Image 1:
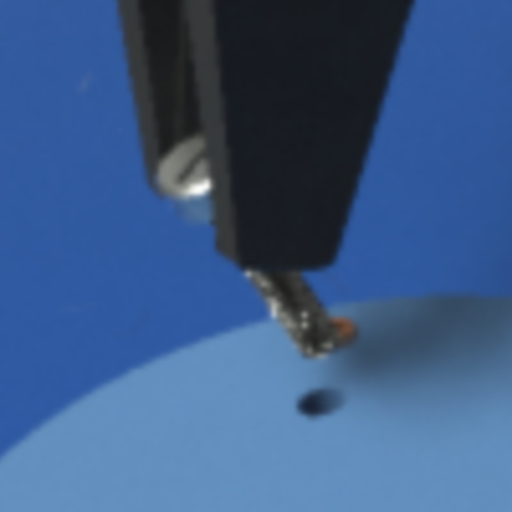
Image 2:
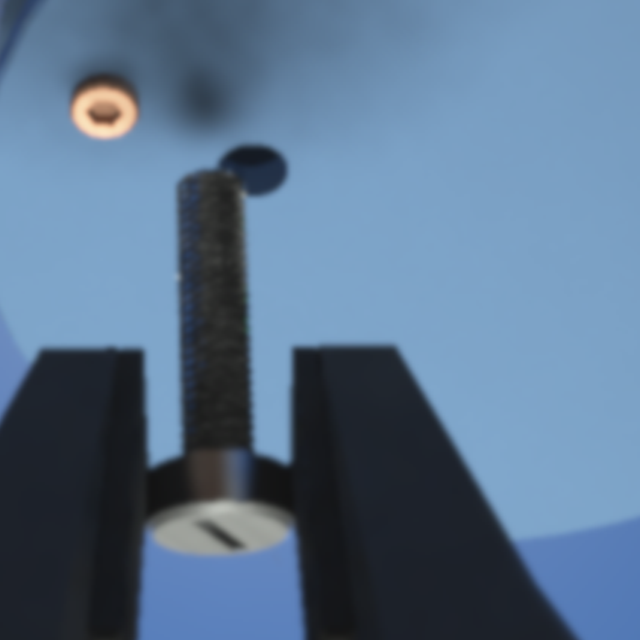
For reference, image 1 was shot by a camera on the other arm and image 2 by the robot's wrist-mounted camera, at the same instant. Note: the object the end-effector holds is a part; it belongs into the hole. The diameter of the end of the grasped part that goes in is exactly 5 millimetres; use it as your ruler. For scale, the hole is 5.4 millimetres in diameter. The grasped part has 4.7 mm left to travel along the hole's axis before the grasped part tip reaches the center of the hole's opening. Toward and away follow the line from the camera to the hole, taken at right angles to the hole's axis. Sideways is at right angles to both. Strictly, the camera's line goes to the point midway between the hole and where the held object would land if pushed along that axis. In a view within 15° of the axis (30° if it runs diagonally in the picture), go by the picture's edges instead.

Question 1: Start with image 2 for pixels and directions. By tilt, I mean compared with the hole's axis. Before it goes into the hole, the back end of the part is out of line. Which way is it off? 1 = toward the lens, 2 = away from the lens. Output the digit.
2
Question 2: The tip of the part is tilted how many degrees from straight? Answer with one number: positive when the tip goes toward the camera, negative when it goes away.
+15°
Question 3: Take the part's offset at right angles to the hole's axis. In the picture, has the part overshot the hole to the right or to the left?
It has overshot to the left.
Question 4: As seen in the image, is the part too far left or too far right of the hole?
Too far left
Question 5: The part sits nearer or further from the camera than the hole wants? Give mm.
Nearer, 2.9 mm.
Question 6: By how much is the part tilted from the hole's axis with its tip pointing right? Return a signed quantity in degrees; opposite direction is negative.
-1
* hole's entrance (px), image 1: x=321, y=402
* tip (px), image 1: x=321, y=344
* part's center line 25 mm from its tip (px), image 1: x=201, y=166
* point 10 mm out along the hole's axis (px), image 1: x=297, y=323
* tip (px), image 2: x=210, y=185
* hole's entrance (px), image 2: x=252, y=171
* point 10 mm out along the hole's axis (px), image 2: x=255, y=266
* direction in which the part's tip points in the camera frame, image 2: [-0.03, -0.92, 0.38]
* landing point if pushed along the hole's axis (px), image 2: x=210, y=142
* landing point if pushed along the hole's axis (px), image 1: x=332, y=380
